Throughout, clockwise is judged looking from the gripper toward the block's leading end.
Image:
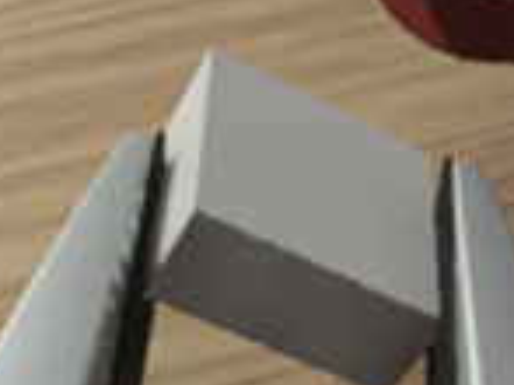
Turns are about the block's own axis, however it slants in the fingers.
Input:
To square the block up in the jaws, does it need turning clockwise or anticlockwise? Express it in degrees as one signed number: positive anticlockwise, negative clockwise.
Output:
25.2
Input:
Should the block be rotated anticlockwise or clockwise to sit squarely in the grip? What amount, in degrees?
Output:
Anticlockwise, 25.2 degrees
